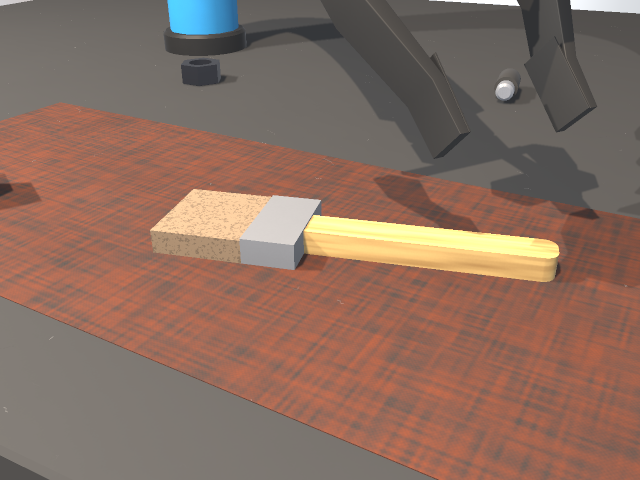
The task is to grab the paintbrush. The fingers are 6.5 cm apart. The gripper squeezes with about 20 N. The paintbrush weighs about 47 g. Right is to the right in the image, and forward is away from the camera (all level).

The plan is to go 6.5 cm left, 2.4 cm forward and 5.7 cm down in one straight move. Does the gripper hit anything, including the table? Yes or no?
Yes
